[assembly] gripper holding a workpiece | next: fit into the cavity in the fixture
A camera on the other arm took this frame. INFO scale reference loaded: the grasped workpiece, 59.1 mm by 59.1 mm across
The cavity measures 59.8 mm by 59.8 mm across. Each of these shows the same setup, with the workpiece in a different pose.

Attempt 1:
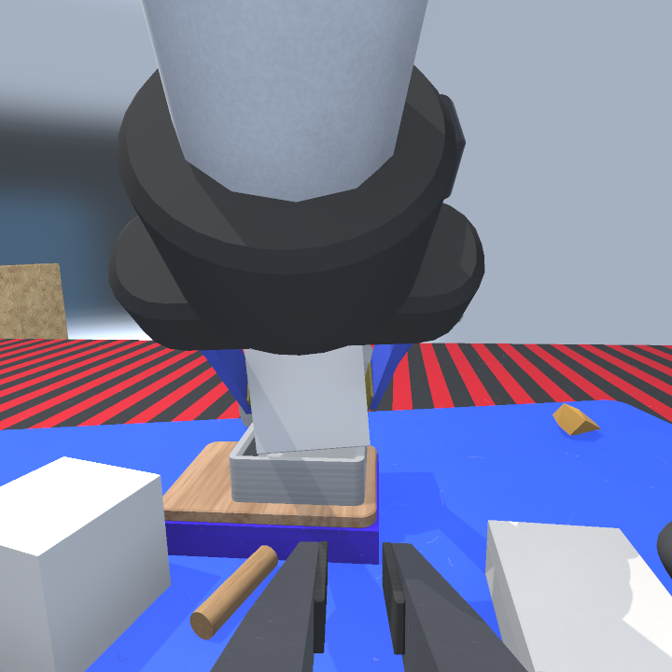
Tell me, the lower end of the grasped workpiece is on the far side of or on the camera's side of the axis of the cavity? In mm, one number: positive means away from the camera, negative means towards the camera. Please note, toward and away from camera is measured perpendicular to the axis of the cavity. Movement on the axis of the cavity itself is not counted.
-3
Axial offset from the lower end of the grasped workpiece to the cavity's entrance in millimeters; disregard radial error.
3 mm

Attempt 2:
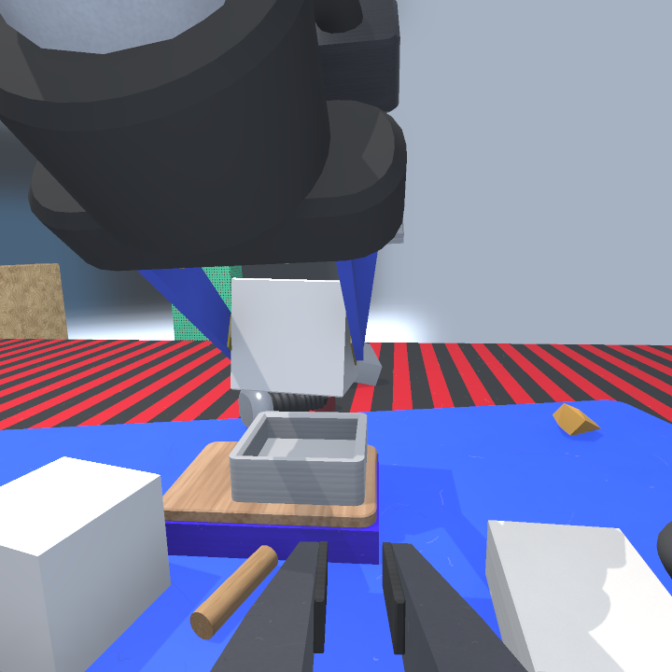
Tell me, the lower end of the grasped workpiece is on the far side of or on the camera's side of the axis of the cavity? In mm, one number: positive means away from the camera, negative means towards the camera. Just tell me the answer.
-2
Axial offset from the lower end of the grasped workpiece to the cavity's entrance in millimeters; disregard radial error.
31 mm

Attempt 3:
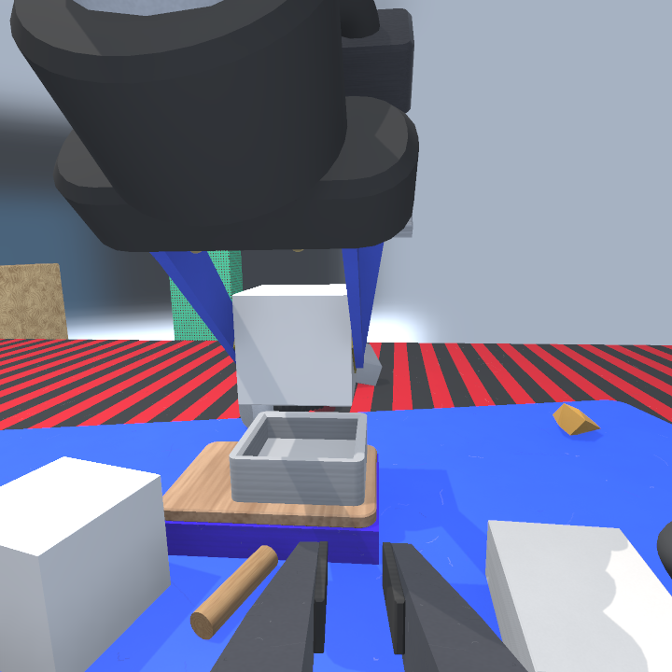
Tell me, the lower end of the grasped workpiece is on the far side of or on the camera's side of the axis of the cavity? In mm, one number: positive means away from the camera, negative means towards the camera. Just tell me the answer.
0
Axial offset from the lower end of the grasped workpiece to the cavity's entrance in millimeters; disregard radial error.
27 mm

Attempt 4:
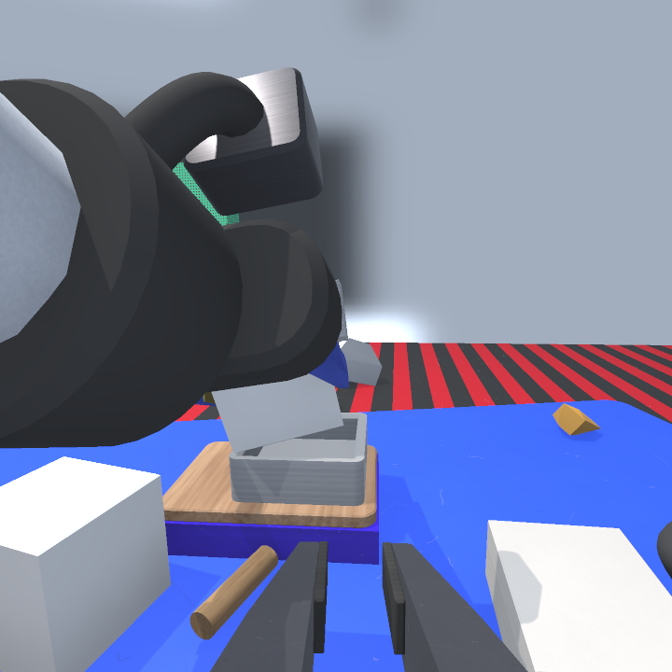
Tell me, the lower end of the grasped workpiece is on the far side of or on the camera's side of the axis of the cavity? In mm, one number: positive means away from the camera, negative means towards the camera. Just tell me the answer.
1
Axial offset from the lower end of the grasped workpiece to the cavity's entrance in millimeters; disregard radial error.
14 mm

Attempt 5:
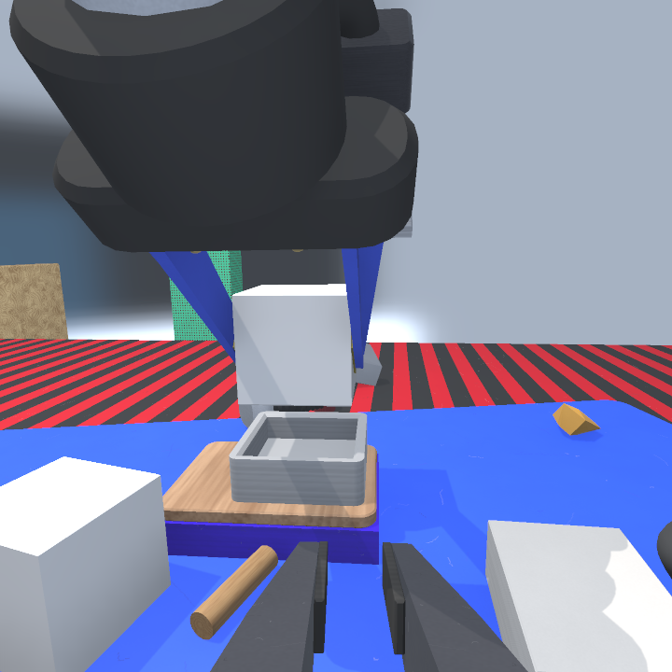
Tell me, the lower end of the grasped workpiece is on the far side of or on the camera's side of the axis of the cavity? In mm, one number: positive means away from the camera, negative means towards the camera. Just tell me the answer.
0
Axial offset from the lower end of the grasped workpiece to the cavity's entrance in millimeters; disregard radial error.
27 mm

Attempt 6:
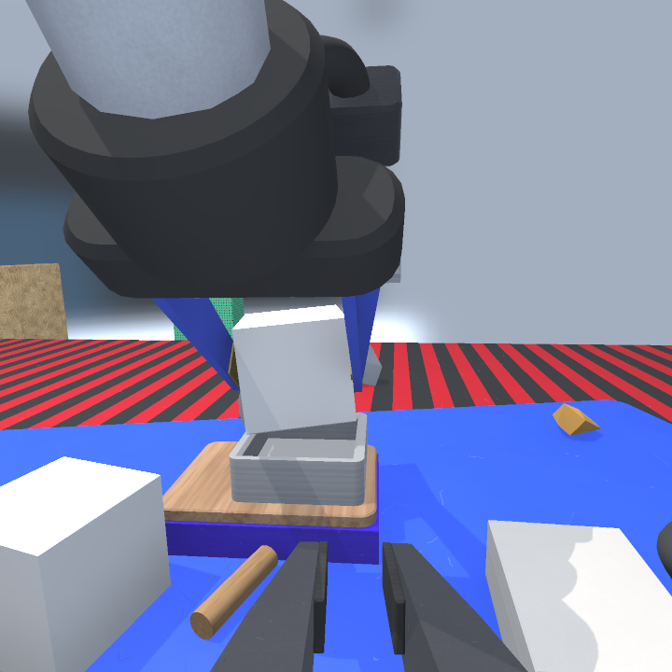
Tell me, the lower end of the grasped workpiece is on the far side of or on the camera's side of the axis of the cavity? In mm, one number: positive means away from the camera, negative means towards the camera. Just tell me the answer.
7
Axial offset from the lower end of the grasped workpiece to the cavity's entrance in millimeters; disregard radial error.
12 mm

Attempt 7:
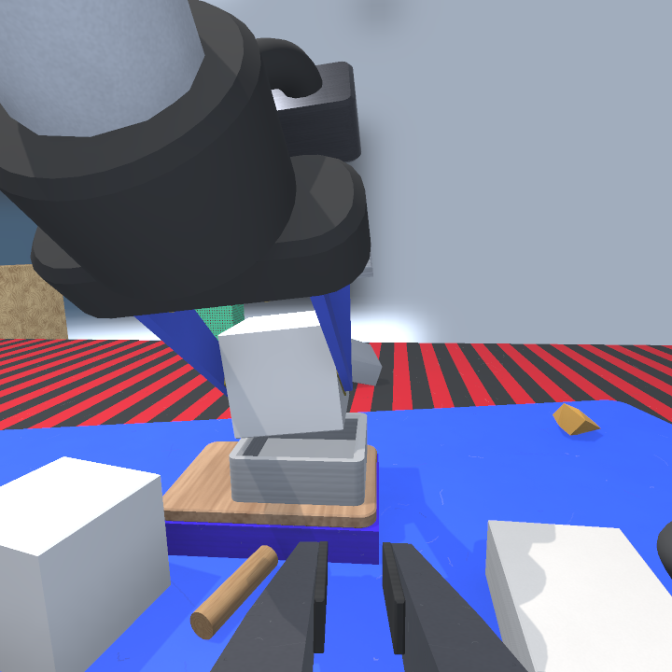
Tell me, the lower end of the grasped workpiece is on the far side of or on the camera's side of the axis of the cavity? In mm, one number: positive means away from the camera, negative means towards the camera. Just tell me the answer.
6
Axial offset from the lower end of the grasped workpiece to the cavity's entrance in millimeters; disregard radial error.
9 mm

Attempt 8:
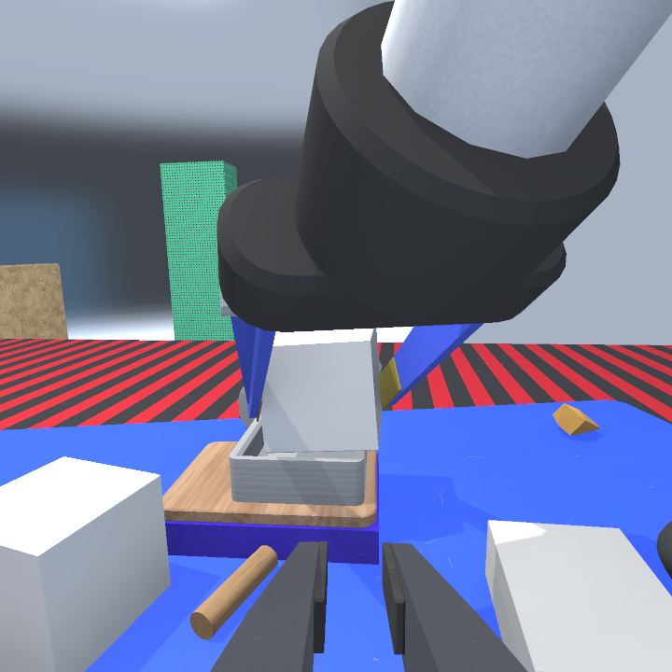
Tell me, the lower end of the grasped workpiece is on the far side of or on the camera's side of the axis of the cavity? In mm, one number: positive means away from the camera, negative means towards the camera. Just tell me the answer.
-6
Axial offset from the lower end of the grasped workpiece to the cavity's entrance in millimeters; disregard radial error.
4 mm
